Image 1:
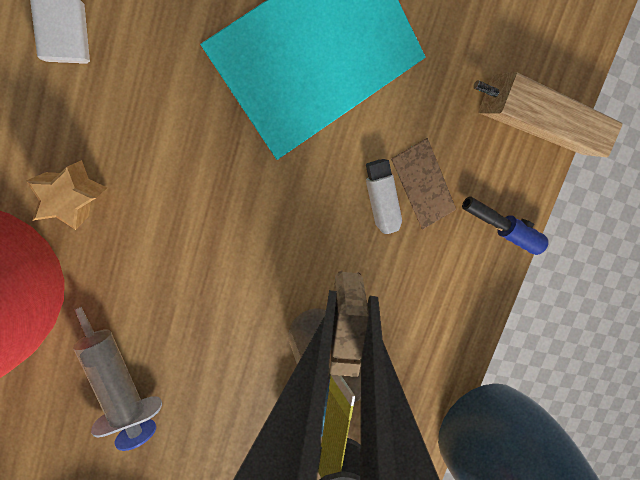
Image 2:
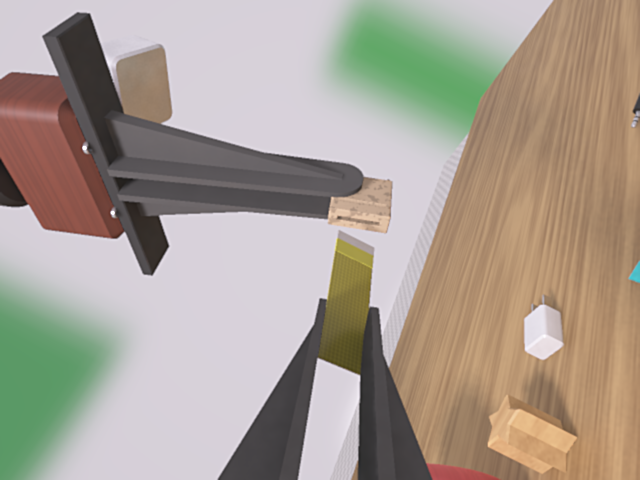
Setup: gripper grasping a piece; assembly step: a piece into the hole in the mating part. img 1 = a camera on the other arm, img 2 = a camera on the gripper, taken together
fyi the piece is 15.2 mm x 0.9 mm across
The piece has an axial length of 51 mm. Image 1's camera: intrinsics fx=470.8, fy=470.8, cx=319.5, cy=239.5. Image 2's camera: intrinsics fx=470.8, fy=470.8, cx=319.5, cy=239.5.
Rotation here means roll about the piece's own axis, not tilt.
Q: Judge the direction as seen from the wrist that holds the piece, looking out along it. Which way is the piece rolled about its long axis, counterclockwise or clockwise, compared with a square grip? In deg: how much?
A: 24 degrees clockwise
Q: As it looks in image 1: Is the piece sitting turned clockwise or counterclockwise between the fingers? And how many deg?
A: 24 degrees counterclockwise
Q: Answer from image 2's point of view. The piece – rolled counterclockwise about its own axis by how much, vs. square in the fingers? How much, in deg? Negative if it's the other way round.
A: -24
